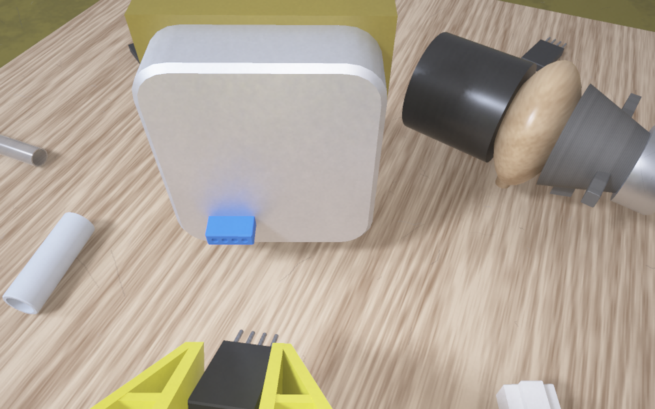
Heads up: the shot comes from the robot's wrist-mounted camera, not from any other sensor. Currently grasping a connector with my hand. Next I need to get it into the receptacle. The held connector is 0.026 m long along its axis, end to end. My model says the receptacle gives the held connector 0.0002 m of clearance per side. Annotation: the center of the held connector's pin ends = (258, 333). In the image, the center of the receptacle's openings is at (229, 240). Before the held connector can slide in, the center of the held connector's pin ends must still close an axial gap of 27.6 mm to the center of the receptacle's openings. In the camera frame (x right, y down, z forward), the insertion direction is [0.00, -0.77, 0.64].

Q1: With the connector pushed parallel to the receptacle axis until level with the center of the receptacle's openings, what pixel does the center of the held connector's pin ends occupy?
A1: (268, 230)
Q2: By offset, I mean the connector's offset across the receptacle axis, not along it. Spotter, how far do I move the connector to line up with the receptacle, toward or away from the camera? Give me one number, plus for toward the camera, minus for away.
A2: -6.2 mm
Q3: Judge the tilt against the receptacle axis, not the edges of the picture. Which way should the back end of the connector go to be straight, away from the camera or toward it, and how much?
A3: Away from the camera, 33 degrees.
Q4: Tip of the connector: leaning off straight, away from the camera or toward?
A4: Away
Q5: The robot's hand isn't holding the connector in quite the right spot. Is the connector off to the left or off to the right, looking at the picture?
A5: It's off to the right.
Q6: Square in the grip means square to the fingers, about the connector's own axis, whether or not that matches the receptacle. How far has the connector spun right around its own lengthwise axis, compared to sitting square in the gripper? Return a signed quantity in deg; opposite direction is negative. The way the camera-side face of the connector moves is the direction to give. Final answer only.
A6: +2
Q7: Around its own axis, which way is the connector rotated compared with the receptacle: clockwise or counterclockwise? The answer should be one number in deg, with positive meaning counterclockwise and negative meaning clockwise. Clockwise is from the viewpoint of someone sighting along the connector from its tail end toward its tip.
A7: -2
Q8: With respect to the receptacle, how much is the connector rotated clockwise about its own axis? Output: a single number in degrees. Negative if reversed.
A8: +2
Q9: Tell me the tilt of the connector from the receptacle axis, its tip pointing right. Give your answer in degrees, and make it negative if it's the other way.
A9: +13
